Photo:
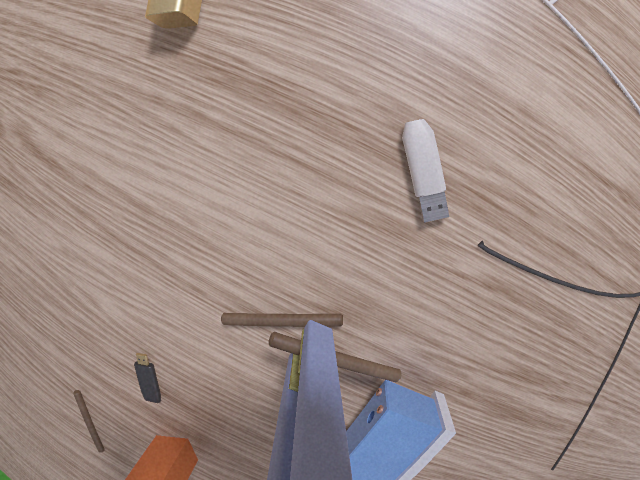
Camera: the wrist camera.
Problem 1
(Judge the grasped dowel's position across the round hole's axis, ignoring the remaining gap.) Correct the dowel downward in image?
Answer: Yes
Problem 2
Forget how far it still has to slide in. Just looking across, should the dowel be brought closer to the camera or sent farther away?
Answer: farther away
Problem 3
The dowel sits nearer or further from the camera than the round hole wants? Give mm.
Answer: Nearer, 18 mm.
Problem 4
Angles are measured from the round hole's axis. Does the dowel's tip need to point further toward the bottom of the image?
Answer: Yes
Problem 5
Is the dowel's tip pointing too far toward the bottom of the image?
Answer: No
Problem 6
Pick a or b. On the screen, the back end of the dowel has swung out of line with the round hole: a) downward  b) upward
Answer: a
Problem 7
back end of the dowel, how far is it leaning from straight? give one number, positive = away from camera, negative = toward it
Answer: -9°
